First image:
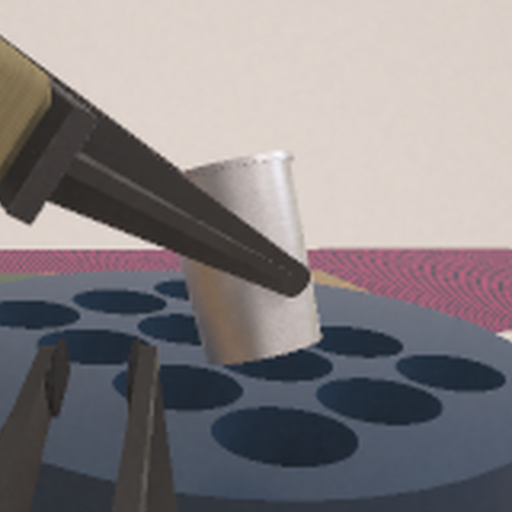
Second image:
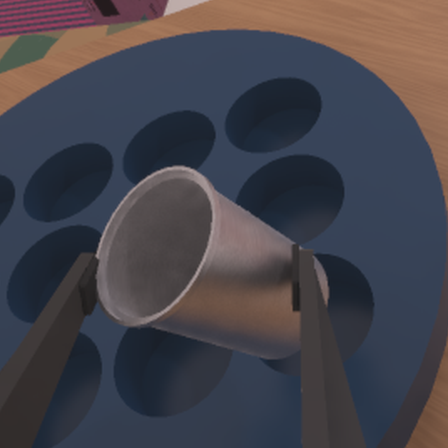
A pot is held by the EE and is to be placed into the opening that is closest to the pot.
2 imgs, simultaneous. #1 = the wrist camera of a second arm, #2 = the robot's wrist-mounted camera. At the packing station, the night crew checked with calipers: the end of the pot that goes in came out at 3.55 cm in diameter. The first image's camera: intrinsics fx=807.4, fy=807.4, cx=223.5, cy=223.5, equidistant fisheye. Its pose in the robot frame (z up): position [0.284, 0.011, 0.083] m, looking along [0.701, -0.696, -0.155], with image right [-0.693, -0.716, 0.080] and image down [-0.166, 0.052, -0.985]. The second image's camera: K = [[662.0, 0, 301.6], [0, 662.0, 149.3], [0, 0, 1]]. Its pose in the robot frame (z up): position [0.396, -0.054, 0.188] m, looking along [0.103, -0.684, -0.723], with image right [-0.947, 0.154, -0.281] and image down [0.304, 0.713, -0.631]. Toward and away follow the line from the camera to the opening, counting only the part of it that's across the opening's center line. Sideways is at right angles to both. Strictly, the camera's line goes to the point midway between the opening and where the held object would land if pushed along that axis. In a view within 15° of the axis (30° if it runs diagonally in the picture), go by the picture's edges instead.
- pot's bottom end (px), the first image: [264, 349]
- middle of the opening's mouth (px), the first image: [285, 434]
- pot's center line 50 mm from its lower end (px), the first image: [228, 187]
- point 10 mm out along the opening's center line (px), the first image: [288, 406]
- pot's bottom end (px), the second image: [280, 301]
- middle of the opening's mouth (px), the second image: [308, 311]
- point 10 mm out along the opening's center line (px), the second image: [300, 298]
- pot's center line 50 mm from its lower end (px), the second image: [168, 249]
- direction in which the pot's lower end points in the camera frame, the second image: [0.57, 0.43, 0.70]
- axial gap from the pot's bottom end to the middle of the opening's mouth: 30.1 mm
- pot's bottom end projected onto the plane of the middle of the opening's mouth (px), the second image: [307, 342]
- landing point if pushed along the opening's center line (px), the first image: [255, 440]
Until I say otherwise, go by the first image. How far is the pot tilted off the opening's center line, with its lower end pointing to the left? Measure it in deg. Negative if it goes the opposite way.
-18
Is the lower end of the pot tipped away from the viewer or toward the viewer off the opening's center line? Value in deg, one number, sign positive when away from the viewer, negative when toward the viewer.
-9
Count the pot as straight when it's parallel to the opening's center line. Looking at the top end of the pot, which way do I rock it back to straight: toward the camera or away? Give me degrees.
Toward the camera, 9°
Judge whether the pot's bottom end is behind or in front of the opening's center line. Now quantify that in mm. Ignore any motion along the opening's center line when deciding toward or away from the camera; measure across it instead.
in front, 7.0 mm
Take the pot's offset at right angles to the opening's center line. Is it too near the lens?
Yes
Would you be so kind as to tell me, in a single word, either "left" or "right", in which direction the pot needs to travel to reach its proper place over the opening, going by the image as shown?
right
